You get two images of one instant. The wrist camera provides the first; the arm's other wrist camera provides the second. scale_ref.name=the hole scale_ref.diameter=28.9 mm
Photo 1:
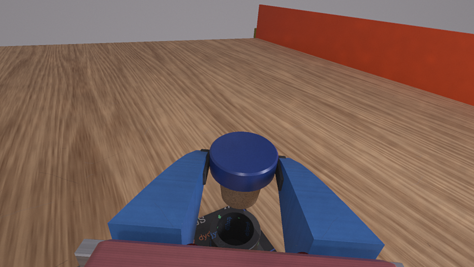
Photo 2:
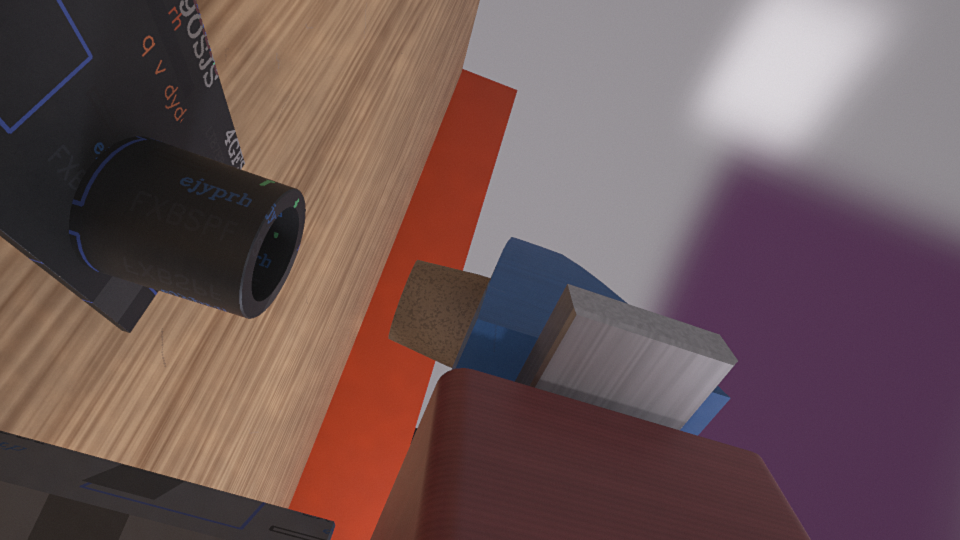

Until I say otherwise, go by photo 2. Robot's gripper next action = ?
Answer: Swing the held component's tail end 2° farther from the camera, pivoting on its leading end. Shift the held component 0.9 mm up in the image and 0.9 mm farther from the camera. Then slide it straight in.
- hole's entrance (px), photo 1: (235, 227)
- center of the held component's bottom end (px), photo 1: (239, 193)
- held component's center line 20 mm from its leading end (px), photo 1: (241, 172)
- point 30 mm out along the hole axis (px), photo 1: (238, 200)
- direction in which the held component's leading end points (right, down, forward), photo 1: [-0.06, 0.82, 0.57]
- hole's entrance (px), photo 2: (277, 254)
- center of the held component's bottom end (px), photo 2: (403, 299)
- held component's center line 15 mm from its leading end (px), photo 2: (451, 315)
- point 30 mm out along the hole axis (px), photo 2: (377, 287)
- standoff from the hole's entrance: 38.4 mm
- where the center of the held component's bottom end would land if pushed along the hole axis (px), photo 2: (275, 256)
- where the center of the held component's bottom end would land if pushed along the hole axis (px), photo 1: (235, 229)
